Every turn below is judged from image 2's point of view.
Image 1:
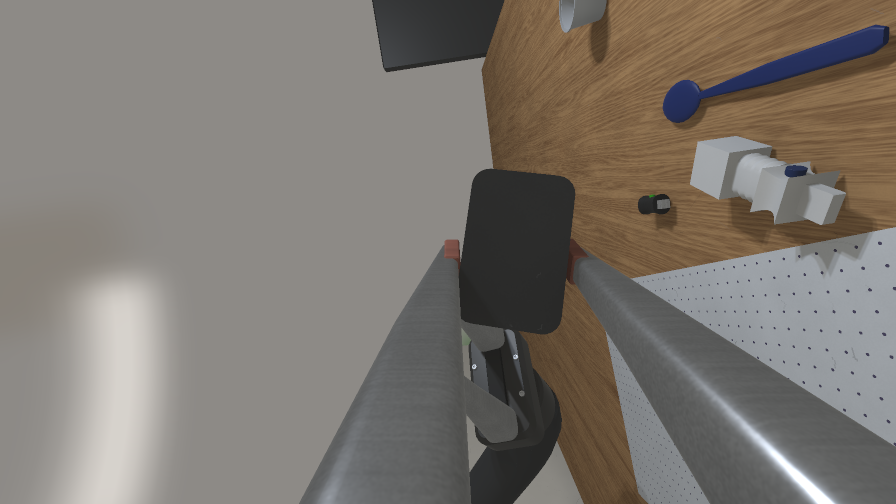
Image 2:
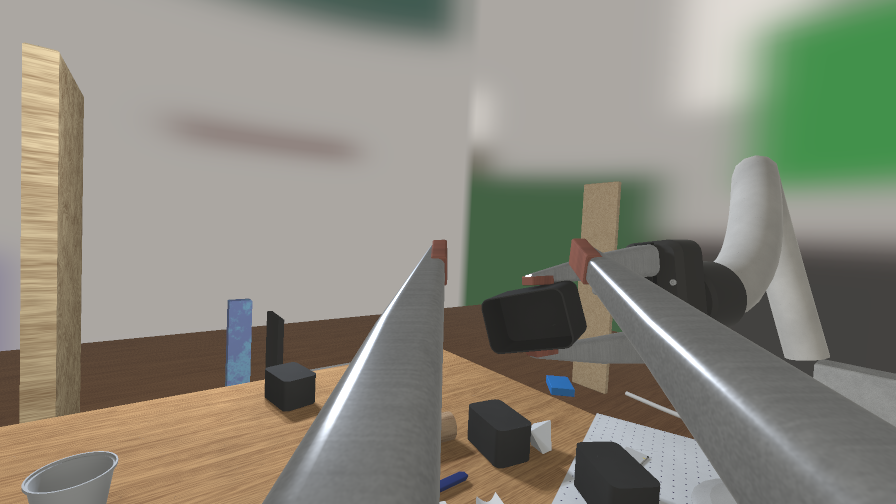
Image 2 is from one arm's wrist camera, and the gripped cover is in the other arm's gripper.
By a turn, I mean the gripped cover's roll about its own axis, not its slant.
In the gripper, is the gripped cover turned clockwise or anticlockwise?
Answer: anticlockwise
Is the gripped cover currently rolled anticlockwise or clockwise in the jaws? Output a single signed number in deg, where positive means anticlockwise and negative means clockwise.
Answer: +8.8
